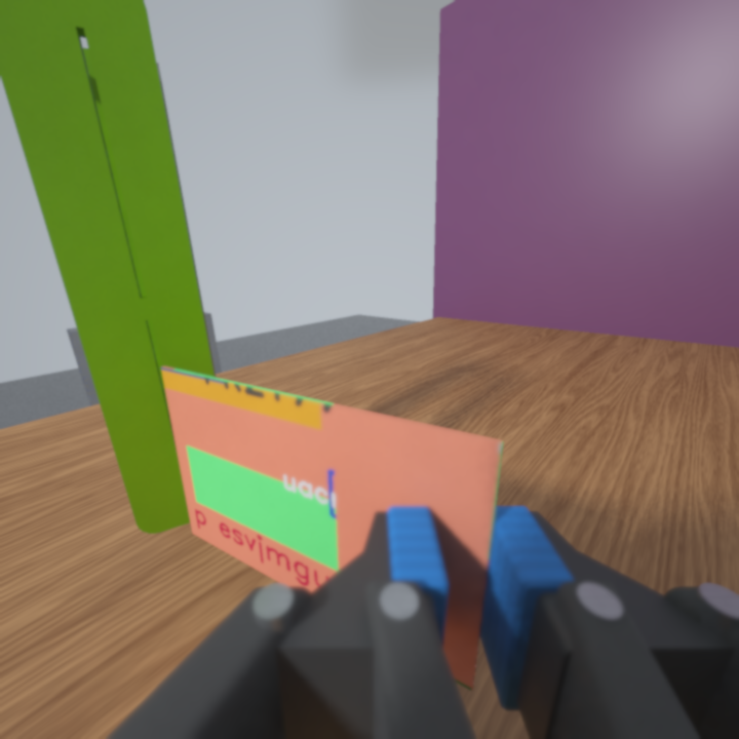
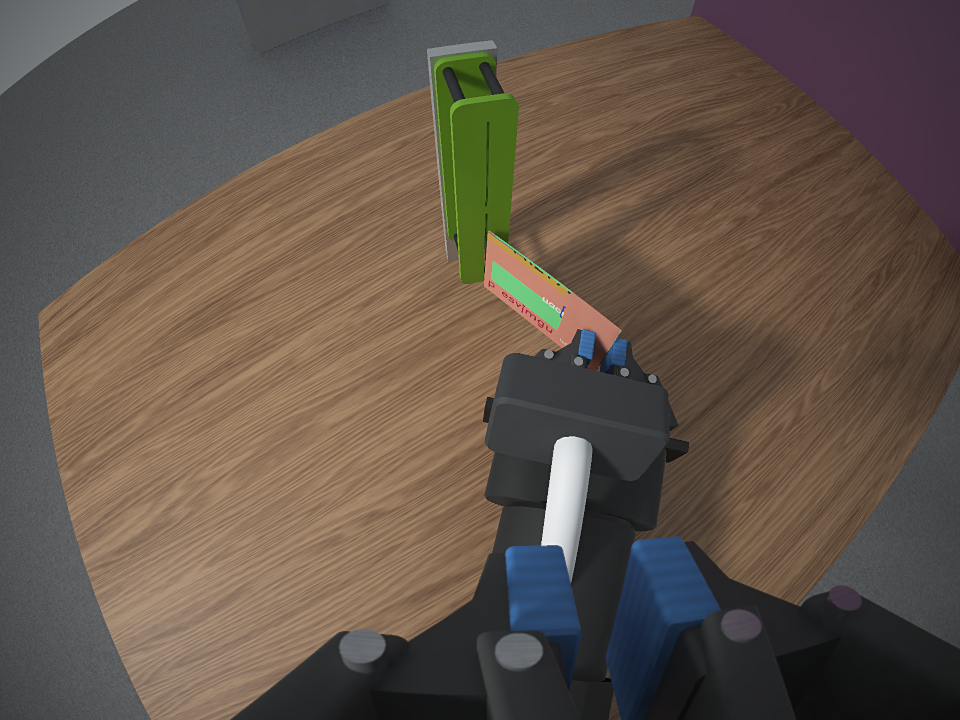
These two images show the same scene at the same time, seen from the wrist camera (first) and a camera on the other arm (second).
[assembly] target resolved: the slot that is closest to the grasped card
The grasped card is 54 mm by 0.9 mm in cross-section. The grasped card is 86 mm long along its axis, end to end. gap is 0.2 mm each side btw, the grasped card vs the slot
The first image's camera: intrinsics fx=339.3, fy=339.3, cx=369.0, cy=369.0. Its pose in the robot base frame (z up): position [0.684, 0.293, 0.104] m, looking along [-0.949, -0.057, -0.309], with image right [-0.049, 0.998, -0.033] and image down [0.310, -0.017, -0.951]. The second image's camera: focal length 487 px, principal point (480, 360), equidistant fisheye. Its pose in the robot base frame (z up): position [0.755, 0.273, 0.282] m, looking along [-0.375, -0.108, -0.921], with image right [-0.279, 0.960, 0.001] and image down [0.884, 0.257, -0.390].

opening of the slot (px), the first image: (171, 415)
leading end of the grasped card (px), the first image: (179, 456)
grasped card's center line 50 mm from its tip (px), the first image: (318, 513)
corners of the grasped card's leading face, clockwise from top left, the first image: (161, 372), (164, 371), (194, 527), (191, 529)
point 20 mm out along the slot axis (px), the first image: (168, 447)
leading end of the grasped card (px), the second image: (486, 260)
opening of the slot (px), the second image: (485, 245)
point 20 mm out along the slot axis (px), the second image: (495, 274)
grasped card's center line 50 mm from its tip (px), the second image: (554, 312)
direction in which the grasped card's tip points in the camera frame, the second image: [-0.74, -0.62, 0.25]
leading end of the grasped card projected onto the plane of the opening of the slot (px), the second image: (485, 257)
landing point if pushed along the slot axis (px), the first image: (179, 453)
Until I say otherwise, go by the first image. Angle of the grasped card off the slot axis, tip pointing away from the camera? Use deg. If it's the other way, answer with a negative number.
+7
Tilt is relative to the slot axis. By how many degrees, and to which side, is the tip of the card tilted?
33° to the left
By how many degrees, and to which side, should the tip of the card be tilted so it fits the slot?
33° to the right
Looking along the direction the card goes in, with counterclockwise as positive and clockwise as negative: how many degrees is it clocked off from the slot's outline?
-2°
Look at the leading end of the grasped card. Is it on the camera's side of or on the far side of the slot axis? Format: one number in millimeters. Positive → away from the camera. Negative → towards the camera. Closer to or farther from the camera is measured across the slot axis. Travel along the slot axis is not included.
+12
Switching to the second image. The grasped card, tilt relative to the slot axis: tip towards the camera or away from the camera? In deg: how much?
towards, 8°
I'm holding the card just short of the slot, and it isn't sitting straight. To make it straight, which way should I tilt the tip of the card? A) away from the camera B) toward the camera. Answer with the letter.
A
